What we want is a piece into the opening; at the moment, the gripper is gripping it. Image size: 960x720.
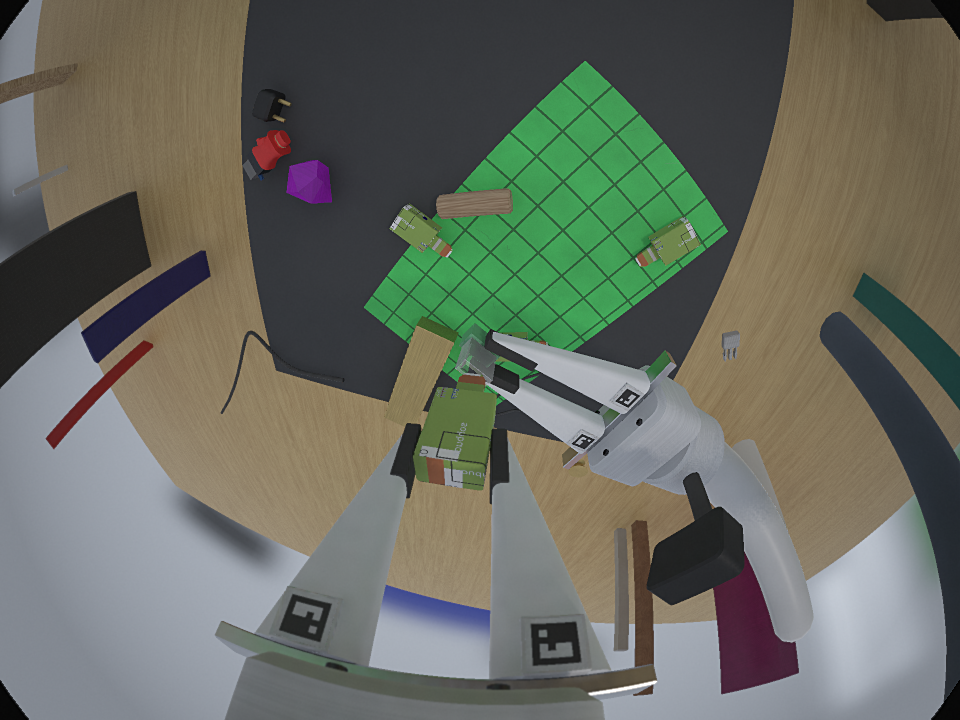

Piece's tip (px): (473, 375)
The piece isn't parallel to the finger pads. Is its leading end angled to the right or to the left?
Right
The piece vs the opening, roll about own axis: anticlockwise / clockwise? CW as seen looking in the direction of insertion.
Anticlockwise
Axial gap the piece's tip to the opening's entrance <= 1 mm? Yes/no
Yes
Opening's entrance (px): (473, 374)
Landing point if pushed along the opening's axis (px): (473, 375)
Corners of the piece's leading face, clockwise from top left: (465, 372), (482, 374), (482, 377), (465, 375)
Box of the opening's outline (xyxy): [460, 364, 486, 385]
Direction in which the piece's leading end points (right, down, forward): [0.14, -0.58, 0.80]
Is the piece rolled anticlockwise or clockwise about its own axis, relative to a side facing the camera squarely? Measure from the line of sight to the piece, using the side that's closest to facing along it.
Anticlockwise
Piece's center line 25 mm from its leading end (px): (465, 407)
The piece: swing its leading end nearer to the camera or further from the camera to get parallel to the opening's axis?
Further
